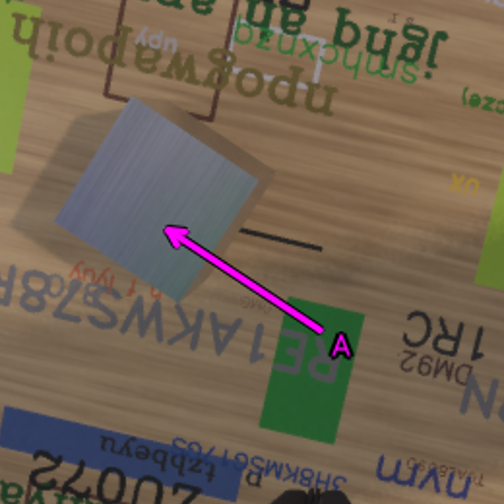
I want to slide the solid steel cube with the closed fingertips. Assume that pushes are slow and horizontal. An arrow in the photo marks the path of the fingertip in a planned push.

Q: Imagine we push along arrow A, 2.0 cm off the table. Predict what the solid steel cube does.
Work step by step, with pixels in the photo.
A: The push goes from (320, 330) to (168, 229).
In the photo, it goes mostly left.
The center of mass is at (173, 195).
The push's line passes below the center of mass.
Pushing left, below the center of mass, turns it clockwise.
Answer: It slides, and turns clockwise by about 30° (seen from above).
